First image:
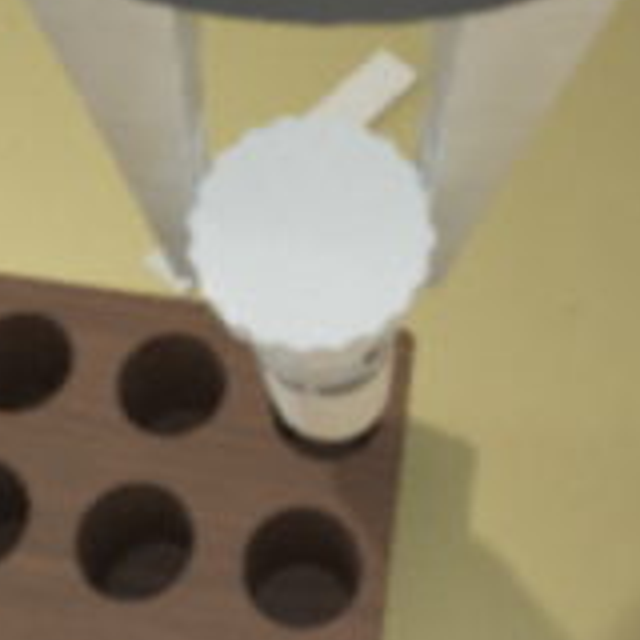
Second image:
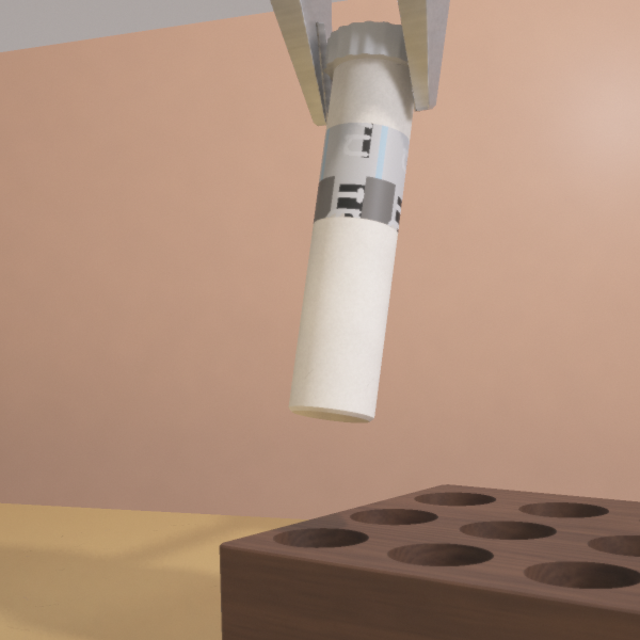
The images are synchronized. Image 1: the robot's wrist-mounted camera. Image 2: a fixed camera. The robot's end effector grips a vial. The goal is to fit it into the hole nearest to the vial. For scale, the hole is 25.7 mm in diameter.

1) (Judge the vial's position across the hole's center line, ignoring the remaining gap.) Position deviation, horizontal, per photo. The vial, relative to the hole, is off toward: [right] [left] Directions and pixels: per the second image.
Right
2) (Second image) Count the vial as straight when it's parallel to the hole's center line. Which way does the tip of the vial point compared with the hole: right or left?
Left
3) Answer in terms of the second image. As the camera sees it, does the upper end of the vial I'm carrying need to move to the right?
No
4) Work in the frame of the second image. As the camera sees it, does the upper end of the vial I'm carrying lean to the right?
Yes
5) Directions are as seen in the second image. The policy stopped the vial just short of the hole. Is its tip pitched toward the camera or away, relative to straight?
Its tip is pitched toward the camera.
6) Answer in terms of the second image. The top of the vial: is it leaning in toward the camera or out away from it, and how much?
Out away from the camera, 11 degrees
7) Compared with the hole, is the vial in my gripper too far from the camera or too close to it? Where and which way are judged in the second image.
It's too far from the camera.
